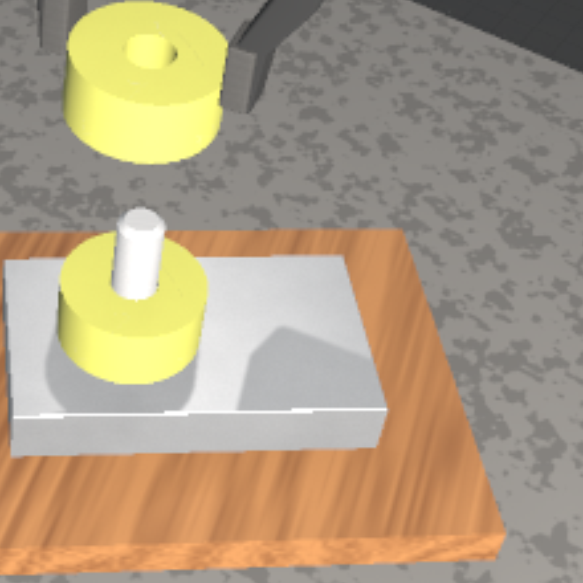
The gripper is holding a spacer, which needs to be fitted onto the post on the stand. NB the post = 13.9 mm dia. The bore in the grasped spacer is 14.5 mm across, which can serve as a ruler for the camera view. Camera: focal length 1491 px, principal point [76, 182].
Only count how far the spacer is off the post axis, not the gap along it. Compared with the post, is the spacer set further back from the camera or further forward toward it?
Further back

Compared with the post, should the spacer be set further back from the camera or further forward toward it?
Further forward

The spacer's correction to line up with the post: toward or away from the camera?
Toward

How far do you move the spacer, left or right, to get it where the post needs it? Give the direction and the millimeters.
3.9 mm right

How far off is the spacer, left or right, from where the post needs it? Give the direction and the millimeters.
3.9 mm left
